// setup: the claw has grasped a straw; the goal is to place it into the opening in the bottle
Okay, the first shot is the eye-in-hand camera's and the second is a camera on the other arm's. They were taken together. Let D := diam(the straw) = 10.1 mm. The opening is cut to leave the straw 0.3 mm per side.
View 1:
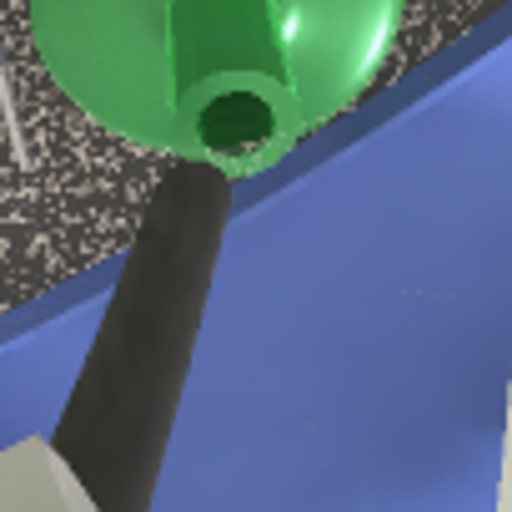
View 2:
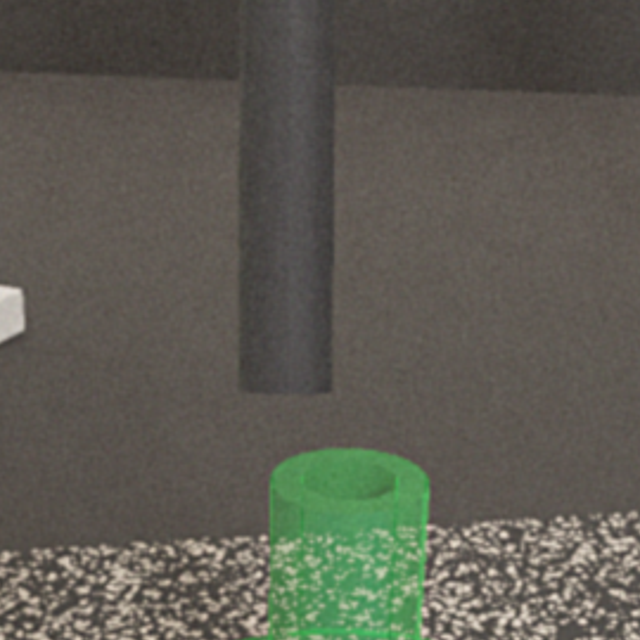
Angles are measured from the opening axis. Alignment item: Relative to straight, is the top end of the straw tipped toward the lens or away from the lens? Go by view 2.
The top end is tipped 16° away from the lens.

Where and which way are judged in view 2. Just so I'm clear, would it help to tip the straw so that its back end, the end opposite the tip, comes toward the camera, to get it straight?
Yes

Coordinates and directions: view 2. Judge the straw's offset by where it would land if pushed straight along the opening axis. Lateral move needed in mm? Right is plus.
7.3 mm

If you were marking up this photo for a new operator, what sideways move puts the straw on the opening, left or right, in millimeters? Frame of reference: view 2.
Right, 7.3 mm
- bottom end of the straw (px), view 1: [193, 194]
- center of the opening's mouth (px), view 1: [235, 124]
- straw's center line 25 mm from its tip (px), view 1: [168, 273]
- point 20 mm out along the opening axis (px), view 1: [246, 209]
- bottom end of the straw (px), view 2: [285, 390]
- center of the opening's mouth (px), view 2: [350, 479]
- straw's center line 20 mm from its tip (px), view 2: [286, 203]
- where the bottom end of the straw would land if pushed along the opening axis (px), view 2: [284, 479]
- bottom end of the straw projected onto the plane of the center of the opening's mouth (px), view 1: [190, 150]

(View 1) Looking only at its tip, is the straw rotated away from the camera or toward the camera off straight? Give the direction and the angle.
Away from the camera, 14°

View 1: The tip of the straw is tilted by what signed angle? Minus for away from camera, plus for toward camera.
-14°
